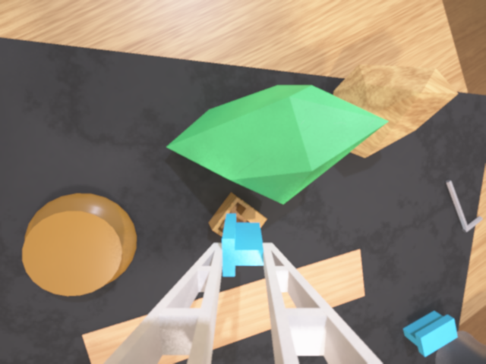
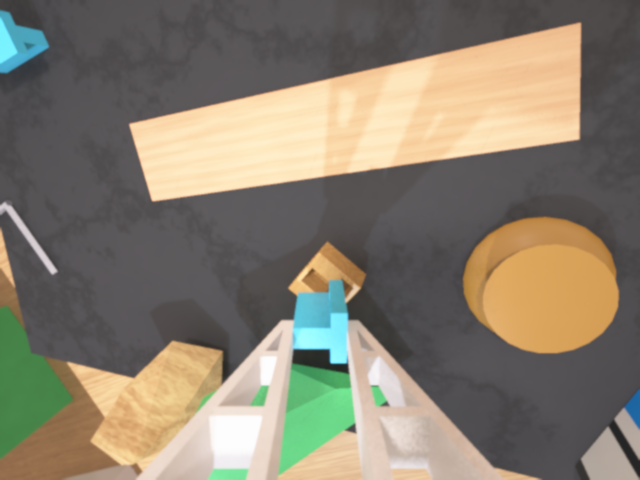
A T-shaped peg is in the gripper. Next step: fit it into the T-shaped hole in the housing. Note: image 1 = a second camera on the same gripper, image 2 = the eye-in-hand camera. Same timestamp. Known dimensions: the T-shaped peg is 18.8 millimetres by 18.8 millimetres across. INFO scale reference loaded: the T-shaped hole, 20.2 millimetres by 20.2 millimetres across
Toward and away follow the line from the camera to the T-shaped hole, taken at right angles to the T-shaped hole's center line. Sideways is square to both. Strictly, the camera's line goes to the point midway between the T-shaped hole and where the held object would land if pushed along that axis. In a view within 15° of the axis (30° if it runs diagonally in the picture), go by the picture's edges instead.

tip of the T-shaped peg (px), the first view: [242, 228]
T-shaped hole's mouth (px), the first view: [240, 224]
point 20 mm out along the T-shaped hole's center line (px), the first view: [249, 235]
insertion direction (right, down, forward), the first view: [-0.26, -0.14, 0.96]
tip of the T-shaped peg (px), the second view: [320, 300]
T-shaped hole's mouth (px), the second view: [323, 288]
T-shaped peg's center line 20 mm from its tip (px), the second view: [320, 321]
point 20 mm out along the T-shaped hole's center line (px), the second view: [311, 309]
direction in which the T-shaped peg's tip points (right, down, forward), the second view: [0.00, -0.23, 0.97]
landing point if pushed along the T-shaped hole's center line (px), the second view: [325, 290]
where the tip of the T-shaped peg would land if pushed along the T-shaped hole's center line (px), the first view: [238, 223]
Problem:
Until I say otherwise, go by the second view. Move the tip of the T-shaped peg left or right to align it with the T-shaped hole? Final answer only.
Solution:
left
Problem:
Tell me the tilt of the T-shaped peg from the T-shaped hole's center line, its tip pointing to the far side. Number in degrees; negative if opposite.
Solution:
11
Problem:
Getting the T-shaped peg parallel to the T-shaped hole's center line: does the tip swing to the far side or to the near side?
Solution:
near side
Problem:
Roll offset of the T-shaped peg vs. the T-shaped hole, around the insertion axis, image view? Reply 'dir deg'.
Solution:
ccw 38
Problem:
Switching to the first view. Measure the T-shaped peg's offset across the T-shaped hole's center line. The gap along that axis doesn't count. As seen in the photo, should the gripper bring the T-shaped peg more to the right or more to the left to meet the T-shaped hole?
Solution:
It should bring it more to the right.
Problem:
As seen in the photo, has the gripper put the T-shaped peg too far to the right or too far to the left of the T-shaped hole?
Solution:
It has put it too far to the left.
